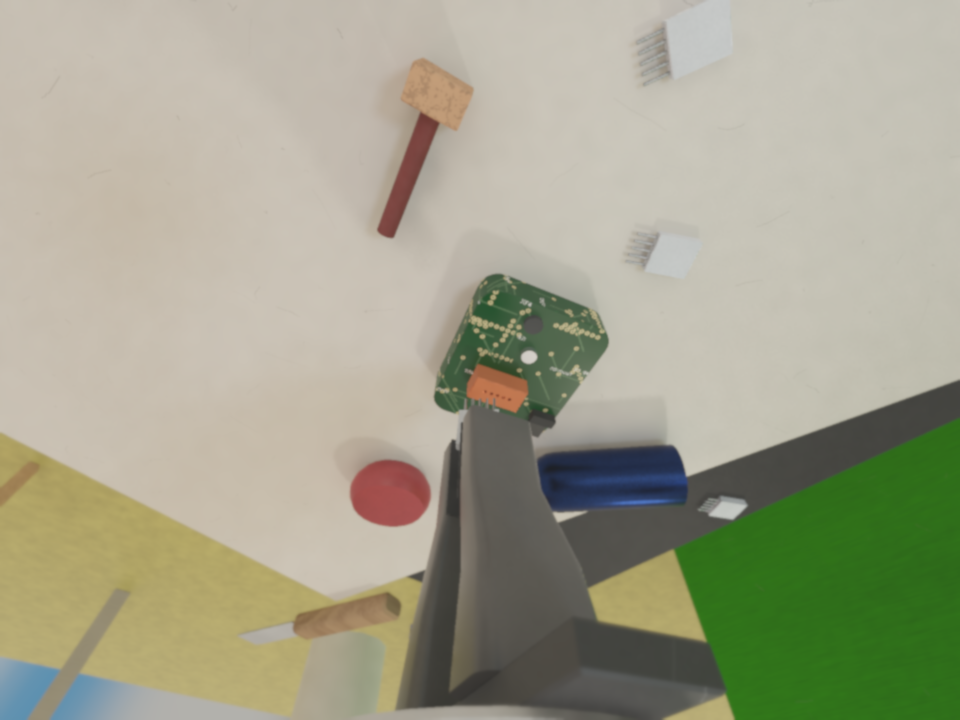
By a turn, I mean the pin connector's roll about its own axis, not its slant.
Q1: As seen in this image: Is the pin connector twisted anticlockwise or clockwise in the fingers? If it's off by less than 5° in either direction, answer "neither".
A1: Anticlockwise

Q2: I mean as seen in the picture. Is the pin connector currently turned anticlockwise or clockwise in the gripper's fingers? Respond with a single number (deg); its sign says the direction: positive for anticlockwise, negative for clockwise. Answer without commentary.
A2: +26
